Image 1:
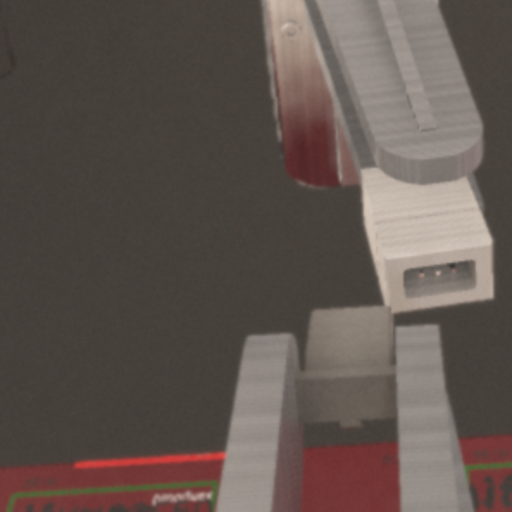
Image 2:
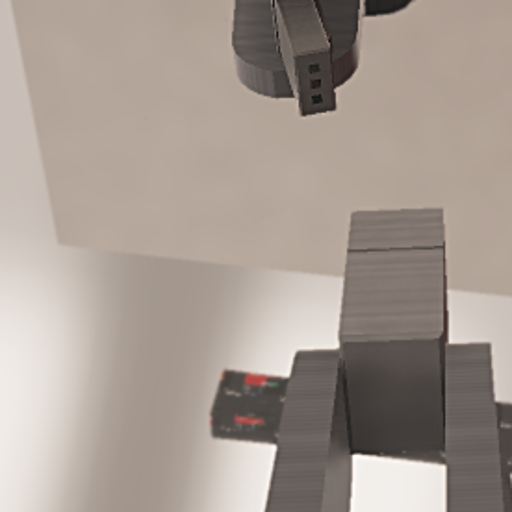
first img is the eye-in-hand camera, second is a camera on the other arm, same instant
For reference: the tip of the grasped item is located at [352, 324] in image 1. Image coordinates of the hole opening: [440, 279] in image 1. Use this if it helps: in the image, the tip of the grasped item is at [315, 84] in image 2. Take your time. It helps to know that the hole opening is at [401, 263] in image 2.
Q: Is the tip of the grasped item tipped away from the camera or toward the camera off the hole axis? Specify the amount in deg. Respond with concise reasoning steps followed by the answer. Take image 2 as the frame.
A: Tip at [315, 84]
10 mm back along its center line: [302, 43]
If it were straight, that would be at [322, 50]
The difference has a component of 6.7 px toward the camera
At about 6.45 px/mm, that's 6.7 / 6.45 = 1.0 mm
Its tail end leans asin(1.0 / 10) = 6° that way, so its tip points away from the camera
Answer: away, 6°
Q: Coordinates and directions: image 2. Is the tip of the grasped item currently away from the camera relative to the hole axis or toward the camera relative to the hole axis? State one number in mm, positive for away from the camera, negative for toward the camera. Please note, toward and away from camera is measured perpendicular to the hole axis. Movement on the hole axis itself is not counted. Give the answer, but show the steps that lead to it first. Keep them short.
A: Image 2: tip at [315, 84], hole at [401, 263]
Image 1: tip at [352, 324], hole at [440, 279]
Let g be the gap along the axis, d the offset away from image 2's camera, and s the offset to the right in image 2
s ≈ -13.3 mm
In image 2 it looks 22.9 mm out along the axis: 0.59 g - 0.81 d - 0.06 s = 22.9
In image 1 it looks -12.7 mm across the axis (right is positive): 1.0 d - 0.06 s = -12.7
Solving: g = 18.9 mm, d = -13.5 mm
Answer: -13.5
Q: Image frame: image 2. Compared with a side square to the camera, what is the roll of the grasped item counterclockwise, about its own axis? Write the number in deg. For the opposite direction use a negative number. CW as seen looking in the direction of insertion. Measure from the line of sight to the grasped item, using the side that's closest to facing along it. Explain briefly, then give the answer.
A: Across its tip, its midline runs from [297, 87] to [334, 80]
Square to the camera, that would run from [297, 90] to [333, 78]
So it's rolled about 10° counterclockwise
Answer: +10
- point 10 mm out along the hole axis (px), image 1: [454, 324]
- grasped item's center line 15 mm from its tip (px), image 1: [349, 383]
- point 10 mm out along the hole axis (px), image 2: [403, 218]
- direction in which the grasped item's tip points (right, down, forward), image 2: [0.28, 0.54, -0.79]
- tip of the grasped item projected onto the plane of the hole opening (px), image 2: [301, 159]
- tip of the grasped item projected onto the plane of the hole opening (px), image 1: [333, 235]
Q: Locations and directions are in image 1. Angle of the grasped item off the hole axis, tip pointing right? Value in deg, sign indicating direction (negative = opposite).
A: +6
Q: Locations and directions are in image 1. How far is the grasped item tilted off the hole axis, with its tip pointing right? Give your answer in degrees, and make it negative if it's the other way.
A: +6
